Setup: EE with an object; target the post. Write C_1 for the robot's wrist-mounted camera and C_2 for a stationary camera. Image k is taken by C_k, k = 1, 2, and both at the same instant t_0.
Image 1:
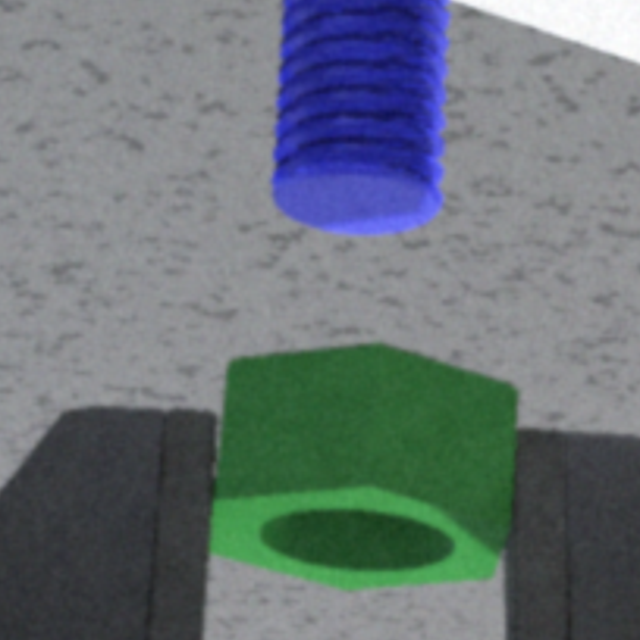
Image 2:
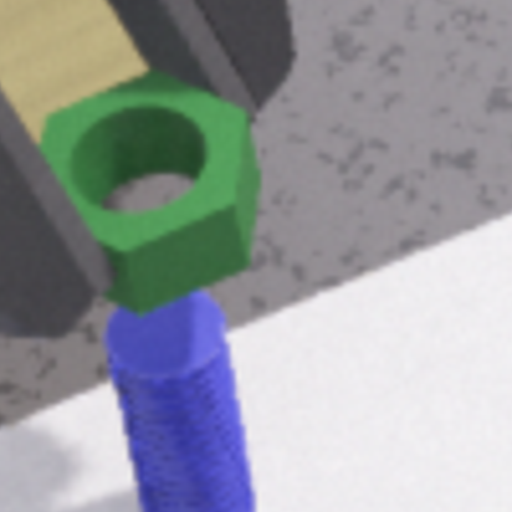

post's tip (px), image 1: (356,204)
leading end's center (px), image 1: (368,397)
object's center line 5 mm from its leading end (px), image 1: (356,537)
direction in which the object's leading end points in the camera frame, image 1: [0.06, -0.93, 0.37]
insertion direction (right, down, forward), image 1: [0.03, -0.94, 0.35]
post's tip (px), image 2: (164,329)
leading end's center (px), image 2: (156,227)
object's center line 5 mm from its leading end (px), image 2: (138,160)
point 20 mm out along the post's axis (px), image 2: (109,52)
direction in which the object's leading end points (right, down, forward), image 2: [0.10, 0.67, 0.74]
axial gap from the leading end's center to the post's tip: 6.9 mm
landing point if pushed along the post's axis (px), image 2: (174,319)
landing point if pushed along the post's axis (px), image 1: (377,206)

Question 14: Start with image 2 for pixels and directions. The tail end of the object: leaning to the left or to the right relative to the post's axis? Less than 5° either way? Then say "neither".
neither
